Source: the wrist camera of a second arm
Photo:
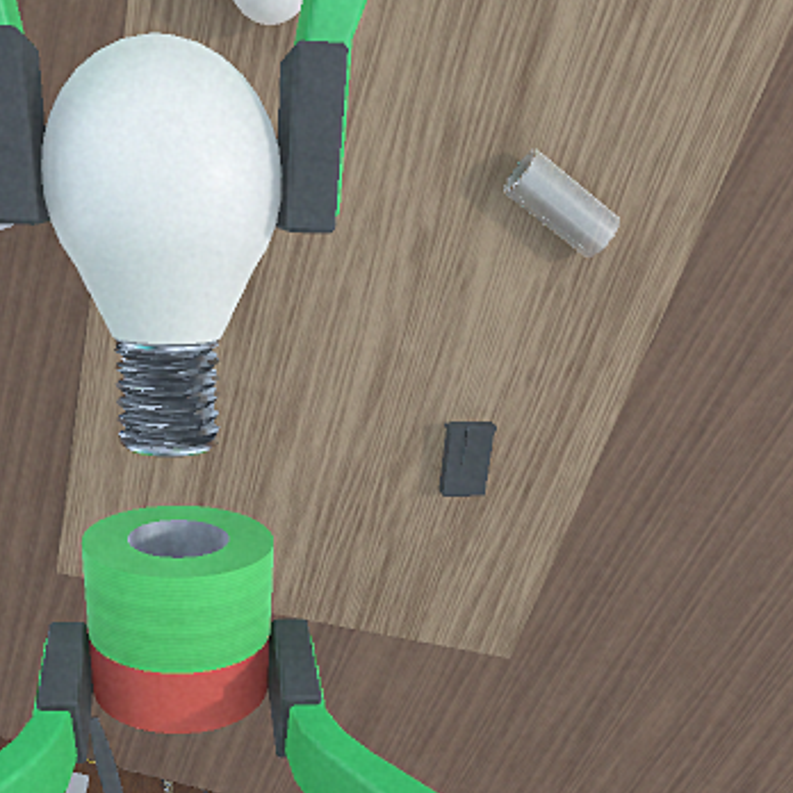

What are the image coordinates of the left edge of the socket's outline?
[127, 538]
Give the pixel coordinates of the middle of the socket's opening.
[178, 537]
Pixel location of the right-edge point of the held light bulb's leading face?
[218, 443]
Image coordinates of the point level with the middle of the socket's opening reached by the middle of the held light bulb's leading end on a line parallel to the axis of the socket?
[171, 542]
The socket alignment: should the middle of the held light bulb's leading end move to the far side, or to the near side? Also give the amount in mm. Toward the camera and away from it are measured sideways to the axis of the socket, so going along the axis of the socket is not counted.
far side, 2.0 mm
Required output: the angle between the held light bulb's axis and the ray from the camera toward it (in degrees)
75°
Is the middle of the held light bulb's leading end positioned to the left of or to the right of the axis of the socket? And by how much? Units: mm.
left, 1.1 mm
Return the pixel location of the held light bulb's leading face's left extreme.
[120, 443]
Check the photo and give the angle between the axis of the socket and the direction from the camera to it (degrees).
68°
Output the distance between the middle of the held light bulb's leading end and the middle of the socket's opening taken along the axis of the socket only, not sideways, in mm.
14.6 mm
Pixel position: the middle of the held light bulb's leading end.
[169, 443]
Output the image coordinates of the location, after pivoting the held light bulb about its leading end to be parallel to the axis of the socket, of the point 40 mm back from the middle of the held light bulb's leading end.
[161, 89]
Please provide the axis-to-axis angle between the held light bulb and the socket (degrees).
0°
